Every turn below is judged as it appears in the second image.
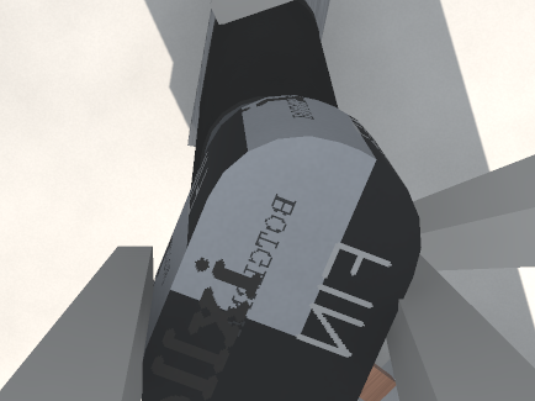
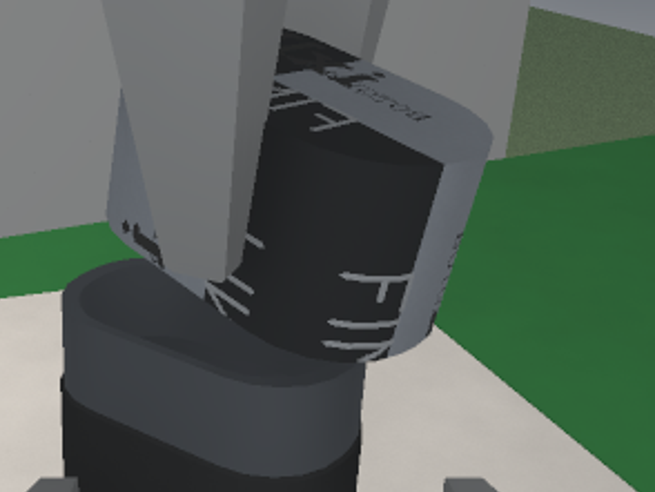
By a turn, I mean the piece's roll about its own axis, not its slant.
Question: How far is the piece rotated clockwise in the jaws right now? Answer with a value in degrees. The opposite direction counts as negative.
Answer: 22
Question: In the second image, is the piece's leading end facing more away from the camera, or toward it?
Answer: Away
